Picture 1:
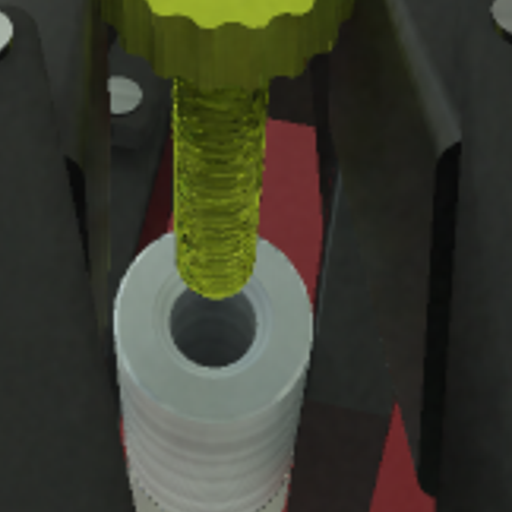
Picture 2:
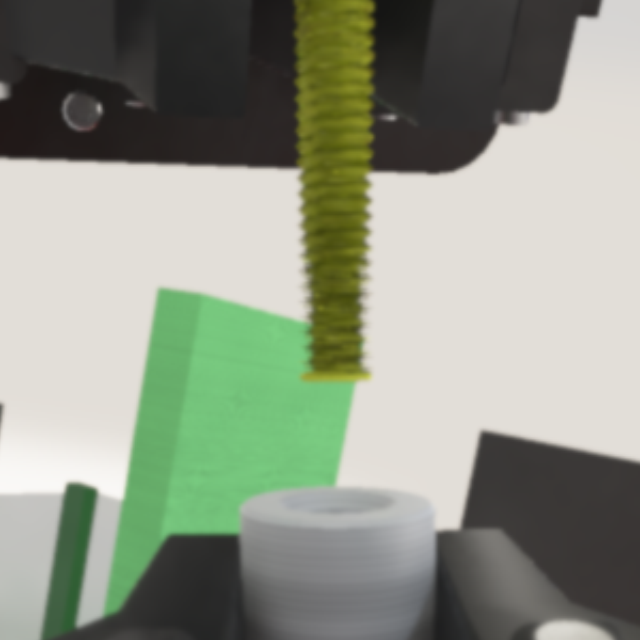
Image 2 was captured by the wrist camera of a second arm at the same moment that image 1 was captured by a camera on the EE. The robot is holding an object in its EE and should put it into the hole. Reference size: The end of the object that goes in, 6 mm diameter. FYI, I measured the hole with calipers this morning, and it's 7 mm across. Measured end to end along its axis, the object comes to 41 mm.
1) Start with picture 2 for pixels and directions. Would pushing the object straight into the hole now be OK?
Yes. It's lined up and straight, so slide it straight in.
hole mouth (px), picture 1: [213, 316]
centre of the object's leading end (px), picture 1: [214, 261]
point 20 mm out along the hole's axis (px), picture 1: [217, 195]
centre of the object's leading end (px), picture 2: [336, 380]
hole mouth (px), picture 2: [337, 501]
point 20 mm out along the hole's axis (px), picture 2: [335, 249]
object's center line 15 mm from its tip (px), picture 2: [335, 184]
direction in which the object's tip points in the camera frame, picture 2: [0.01, 0.99, 0.15]
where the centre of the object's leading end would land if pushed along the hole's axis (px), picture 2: [337, 501]
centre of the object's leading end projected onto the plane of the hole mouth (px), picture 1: [213, 316]
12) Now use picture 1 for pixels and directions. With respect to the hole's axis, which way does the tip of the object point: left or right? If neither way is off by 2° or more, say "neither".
neither
